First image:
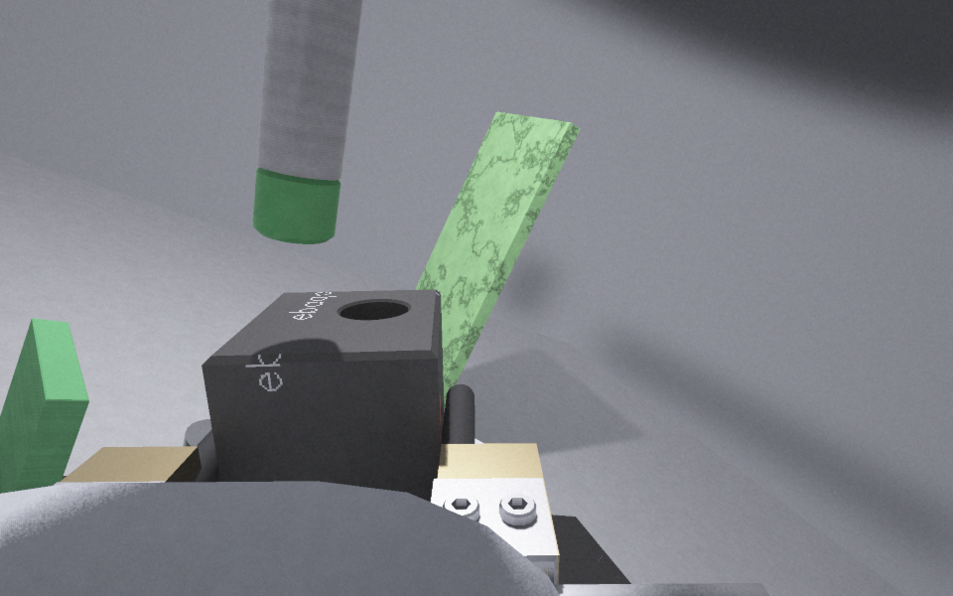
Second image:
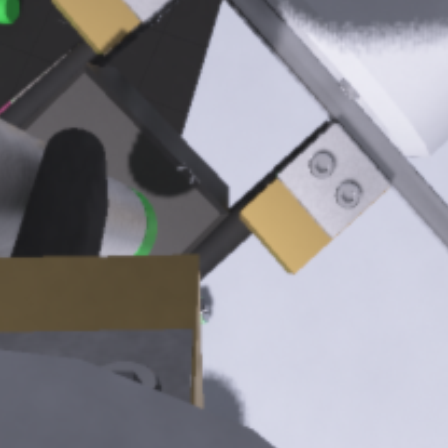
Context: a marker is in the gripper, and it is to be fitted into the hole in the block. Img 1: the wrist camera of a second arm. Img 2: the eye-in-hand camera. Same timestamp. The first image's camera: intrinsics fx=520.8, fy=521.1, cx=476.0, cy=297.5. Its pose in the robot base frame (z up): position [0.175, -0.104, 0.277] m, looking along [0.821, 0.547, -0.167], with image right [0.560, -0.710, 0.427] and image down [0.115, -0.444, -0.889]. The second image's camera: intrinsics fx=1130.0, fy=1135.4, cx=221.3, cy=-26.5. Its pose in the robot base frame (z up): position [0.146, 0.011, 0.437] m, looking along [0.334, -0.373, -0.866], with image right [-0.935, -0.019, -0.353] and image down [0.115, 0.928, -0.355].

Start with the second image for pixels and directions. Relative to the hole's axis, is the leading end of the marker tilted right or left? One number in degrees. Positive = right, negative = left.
6

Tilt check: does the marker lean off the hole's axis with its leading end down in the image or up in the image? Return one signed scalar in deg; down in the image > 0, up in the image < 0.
11
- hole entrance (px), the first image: (374, 308)
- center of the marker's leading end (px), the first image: (294, 234)
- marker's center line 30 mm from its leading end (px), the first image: (310, 63)
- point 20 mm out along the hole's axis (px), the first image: (368, 218)
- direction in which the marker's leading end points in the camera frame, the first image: [-0.20, 0.93, 0.31]
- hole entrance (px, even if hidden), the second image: (35, 217)
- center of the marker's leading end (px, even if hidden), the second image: (117, 228)
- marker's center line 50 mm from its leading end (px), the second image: (42, 204)
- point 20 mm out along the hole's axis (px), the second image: (15, 231)
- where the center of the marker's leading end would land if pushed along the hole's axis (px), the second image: (126, 215)
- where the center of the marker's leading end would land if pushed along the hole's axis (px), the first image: (304, 329)

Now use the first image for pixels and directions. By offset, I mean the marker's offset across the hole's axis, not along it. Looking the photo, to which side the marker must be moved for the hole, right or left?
Right

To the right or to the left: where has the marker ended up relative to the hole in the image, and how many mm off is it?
To the left, 14.5 mm
